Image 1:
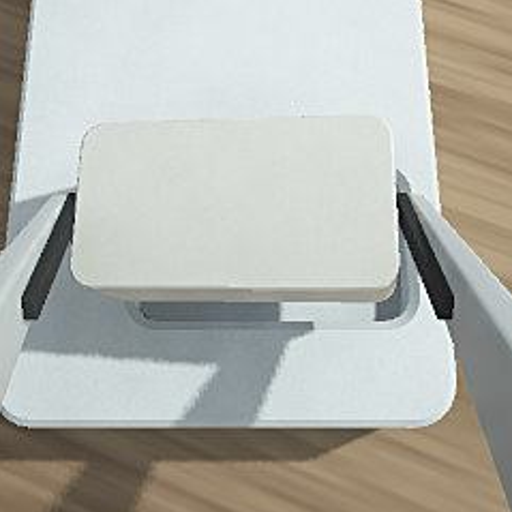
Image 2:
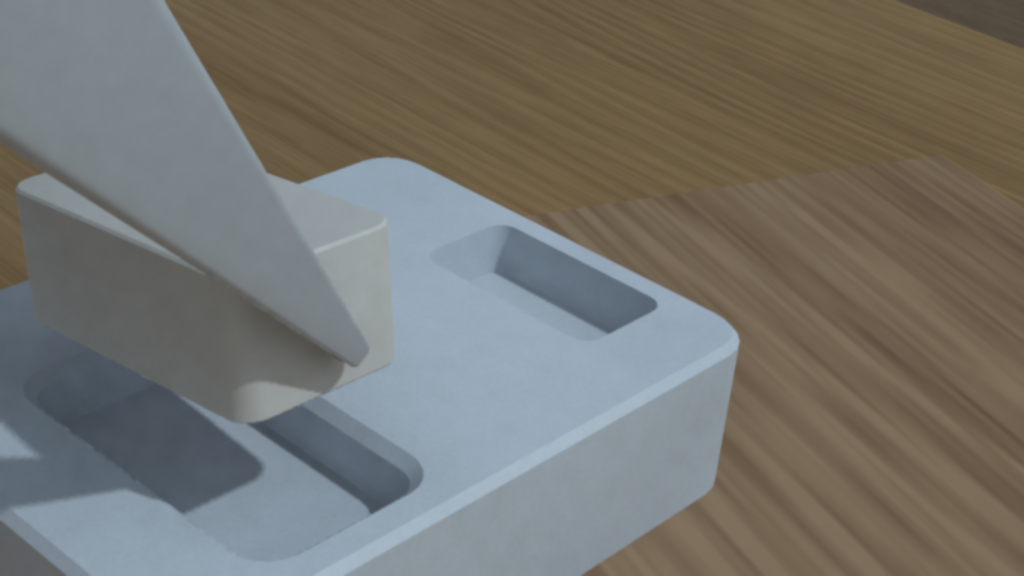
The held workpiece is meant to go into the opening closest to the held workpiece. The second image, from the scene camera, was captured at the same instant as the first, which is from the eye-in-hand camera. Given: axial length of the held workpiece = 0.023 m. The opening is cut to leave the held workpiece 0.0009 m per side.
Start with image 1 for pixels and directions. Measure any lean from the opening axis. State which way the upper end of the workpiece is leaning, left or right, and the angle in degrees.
Left, 9 degrees
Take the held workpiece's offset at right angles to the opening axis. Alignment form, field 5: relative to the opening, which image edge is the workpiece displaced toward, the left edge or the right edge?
Left edge
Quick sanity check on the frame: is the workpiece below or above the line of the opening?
Above
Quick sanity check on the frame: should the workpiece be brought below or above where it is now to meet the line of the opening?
Below
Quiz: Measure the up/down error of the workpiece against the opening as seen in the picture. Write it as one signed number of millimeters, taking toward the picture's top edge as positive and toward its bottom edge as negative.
+1.6 mm
